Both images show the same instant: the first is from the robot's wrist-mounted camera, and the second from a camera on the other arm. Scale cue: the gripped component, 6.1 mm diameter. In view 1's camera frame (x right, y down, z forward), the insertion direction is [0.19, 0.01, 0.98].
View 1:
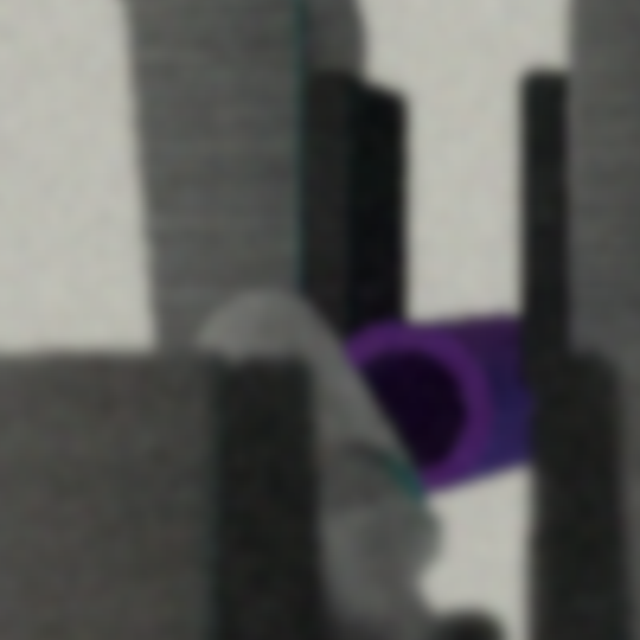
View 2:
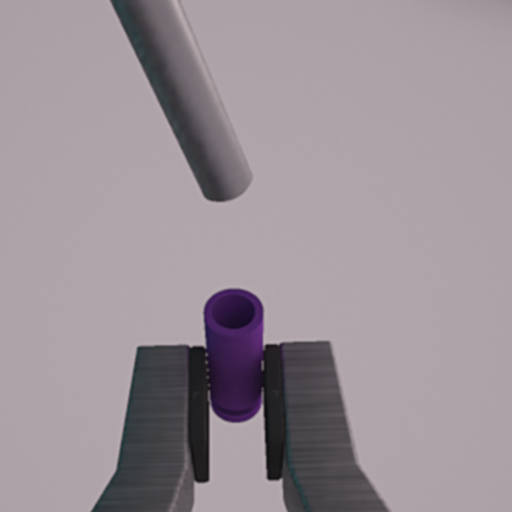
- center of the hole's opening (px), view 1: (404, 411)
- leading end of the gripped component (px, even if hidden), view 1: (264, 359)
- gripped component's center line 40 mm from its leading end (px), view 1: (360, 560)
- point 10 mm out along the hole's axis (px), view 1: (357, 421)
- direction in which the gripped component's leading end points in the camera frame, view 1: [-0.14, -0.13, 0.98]
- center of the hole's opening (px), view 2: (233, 311)
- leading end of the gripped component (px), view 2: (229, 188)
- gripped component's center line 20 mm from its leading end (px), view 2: (158, 29)
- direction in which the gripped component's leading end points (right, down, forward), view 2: [0.34, 0.66, 0.67]
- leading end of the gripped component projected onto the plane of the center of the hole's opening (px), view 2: (233, 330)
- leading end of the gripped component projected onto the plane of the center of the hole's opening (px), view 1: (405, 341)
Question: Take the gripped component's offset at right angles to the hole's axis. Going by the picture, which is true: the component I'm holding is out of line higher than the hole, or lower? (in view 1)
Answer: higher
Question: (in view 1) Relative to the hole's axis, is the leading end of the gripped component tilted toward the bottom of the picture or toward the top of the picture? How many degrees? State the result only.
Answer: up, 8°
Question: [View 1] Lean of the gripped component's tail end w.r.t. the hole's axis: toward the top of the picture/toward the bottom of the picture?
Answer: down
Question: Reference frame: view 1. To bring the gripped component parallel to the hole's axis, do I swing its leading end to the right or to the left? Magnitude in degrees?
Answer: right, 19°
